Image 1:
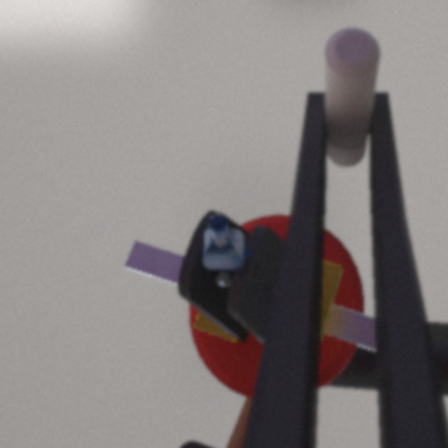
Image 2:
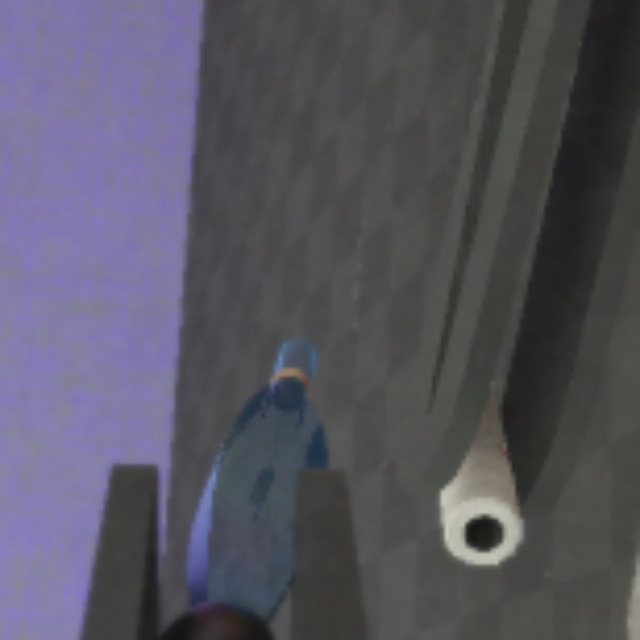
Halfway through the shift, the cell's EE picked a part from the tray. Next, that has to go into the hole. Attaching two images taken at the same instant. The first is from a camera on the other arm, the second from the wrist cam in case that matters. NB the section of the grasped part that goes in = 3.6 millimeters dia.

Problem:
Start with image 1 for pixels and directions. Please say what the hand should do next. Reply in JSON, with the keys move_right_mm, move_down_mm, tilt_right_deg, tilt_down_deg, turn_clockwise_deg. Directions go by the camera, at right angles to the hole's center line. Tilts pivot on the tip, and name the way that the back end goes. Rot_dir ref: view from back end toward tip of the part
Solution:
{"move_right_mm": 24.8, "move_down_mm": -14.1, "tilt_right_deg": 5, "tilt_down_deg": -1, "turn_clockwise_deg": 0}
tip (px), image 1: (217, 223)
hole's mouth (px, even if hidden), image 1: (346, 148)
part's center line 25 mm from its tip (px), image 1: (223, 246)
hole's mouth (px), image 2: (483, 533)
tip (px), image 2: (299, 354)
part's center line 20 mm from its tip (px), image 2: (275, 446)
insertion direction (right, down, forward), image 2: [0.05, -0.42, 0.90]
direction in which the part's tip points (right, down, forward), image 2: [0.14, -0.38, 0.91]
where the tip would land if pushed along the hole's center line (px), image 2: (299, 340)
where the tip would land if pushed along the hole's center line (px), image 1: (215, 219)
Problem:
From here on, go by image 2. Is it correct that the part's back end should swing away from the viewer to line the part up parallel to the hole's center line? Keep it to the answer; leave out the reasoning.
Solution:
yes
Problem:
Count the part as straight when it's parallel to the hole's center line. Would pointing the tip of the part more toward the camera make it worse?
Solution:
No
